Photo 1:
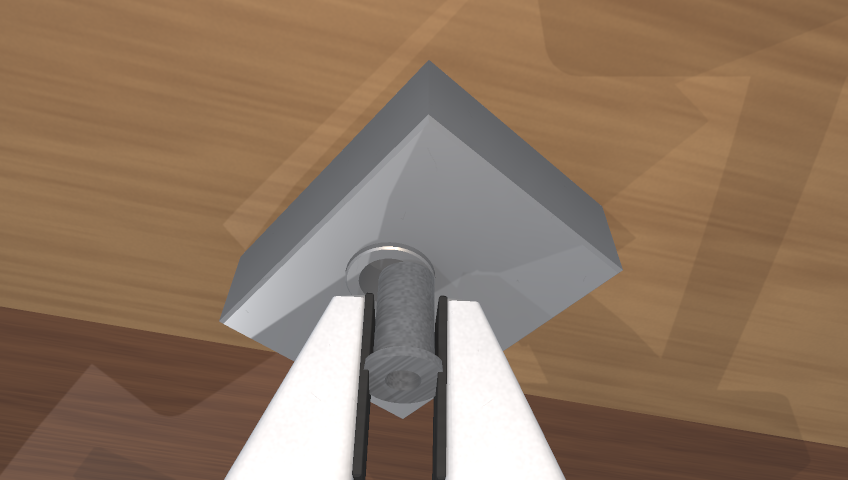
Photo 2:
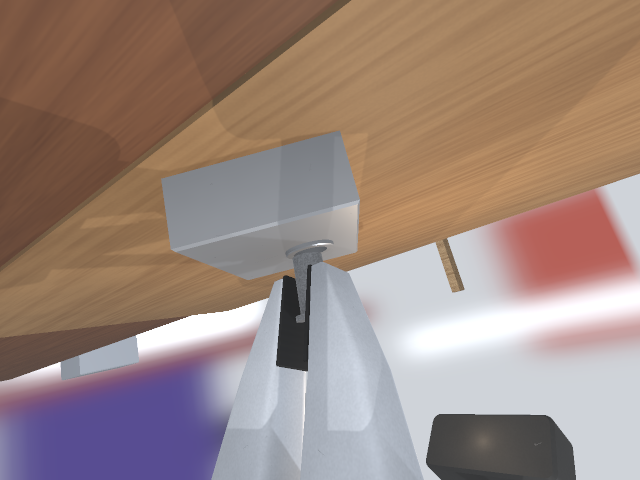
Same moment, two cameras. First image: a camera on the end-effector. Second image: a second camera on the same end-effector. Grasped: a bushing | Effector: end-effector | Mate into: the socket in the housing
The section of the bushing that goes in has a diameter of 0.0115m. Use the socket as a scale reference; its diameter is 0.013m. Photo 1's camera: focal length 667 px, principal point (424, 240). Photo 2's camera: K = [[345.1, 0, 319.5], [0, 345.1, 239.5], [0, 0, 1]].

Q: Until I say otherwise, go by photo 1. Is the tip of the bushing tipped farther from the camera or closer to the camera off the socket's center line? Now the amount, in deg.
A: Closer, 5.3°
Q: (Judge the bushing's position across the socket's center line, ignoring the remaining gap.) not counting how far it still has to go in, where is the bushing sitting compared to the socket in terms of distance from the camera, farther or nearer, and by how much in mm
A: nearer, 1.3 mm
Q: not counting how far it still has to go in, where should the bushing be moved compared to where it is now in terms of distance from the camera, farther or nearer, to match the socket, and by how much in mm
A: farther, 1.3 mm
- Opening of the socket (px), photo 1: (390, 282)
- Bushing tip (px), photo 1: (406, 280)
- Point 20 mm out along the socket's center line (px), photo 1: (384, 356)
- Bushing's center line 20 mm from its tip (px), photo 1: (403, 361)
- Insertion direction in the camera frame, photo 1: [0.01, -0.64, 0.77]
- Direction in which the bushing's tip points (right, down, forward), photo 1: [0.01, -0.71, 0.71]
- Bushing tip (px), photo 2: (307, 256)
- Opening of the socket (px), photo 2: (310, 252)
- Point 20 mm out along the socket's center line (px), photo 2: (323, 304)
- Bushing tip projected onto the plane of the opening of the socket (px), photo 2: (306, 254)
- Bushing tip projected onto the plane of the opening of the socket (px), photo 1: (406, 278)
